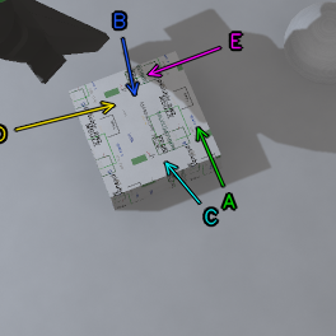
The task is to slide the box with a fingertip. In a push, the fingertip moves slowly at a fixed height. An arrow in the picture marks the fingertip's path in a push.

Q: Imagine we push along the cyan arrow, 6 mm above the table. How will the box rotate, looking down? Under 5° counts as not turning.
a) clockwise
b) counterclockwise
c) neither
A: c
